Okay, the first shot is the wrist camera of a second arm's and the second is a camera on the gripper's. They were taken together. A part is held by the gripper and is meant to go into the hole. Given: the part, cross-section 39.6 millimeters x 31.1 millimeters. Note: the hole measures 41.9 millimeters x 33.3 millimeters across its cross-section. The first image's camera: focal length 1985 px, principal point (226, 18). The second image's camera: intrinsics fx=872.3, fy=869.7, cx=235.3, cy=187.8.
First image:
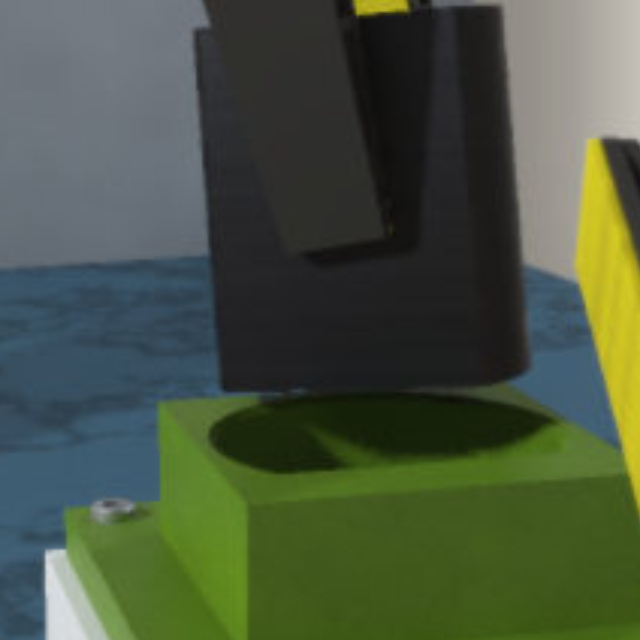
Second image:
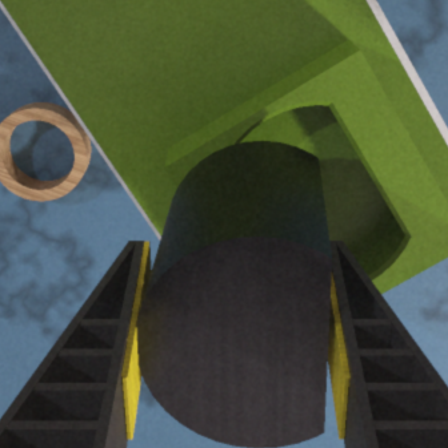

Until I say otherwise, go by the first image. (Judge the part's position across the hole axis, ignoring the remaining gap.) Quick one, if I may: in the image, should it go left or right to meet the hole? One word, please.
right

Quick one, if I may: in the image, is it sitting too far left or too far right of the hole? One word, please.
left

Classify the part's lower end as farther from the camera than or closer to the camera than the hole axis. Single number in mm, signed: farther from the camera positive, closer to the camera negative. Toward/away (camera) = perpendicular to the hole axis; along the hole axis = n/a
13

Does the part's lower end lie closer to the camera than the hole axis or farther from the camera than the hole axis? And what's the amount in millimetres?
13 mm farther

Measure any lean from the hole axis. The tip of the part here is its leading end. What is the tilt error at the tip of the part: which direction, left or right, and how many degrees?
Right, 4°

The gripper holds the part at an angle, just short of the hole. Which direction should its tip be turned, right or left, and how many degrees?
Left, 4 degrees

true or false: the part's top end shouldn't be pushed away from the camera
true

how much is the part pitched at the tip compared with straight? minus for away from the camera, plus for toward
+4°

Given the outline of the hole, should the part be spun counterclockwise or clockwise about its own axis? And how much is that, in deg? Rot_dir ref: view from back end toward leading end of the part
32 degrees counterclockwise

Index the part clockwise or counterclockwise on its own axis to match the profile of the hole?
Counterclockwise
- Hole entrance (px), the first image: (388, 434)
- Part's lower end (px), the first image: (374, 374)
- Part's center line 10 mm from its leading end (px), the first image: (368, 296)
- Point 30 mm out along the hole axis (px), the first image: (387, 187)
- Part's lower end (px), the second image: (261, 230)
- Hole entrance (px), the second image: (317, 202)
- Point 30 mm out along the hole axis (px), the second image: (334, 253)
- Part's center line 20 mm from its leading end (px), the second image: (260, 274)
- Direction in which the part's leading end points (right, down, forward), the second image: [0.04, -0.37, 0.93]
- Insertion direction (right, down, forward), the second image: [-0.01, -0.29, 0.96]
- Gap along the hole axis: 4 mm
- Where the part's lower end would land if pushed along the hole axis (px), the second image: (261, 223)
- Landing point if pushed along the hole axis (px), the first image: (375, 408)
